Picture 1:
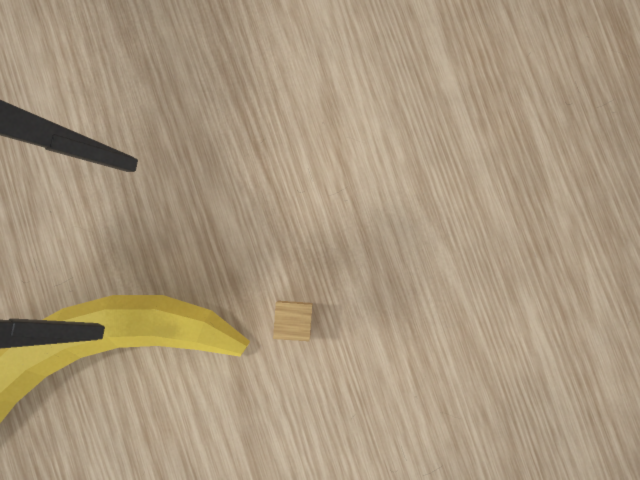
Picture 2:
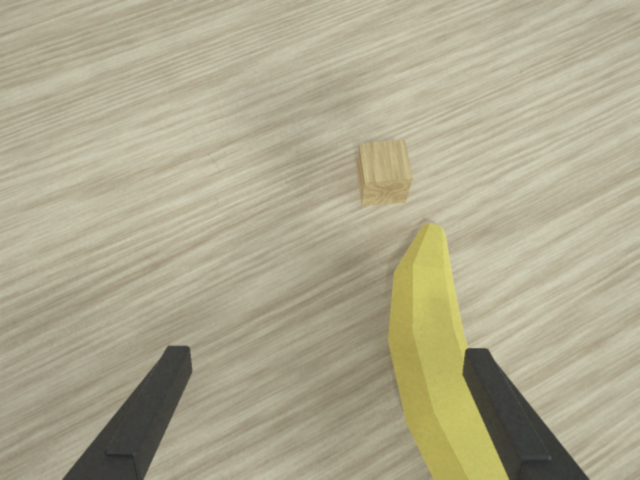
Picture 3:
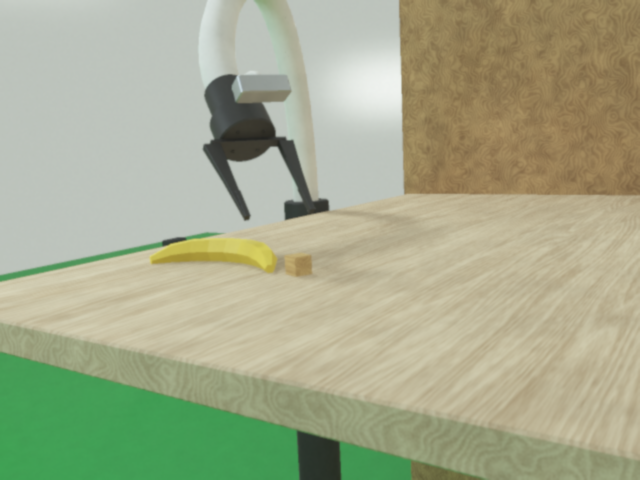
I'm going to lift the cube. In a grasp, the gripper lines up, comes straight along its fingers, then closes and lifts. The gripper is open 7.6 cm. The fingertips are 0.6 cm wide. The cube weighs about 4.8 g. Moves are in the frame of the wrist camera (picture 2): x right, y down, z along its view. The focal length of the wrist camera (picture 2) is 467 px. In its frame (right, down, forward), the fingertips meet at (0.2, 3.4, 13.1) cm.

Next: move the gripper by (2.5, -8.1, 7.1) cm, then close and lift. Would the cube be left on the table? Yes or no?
Yes

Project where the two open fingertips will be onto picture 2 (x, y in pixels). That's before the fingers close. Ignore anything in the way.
(293, 129) and (470, 129)

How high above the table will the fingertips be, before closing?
2.3 cm
